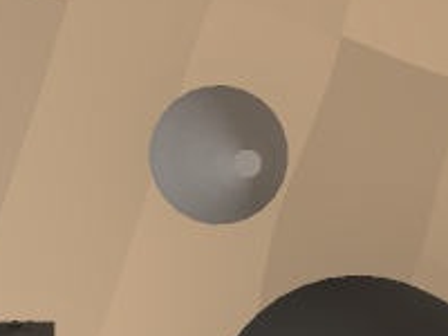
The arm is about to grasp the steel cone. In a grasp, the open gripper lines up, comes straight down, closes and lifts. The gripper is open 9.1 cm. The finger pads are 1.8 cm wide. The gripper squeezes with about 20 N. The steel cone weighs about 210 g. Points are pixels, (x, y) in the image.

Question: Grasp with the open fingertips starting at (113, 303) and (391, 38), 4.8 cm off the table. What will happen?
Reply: It's held firmly, and lifts cleanly.
